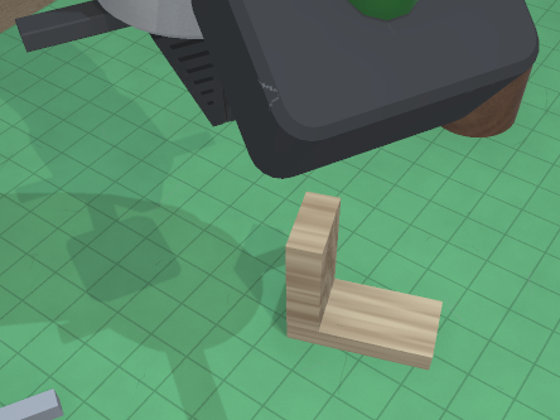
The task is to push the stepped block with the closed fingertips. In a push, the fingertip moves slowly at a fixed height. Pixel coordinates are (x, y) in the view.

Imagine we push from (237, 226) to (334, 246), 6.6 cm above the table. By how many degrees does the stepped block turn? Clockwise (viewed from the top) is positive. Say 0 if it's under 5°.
-18
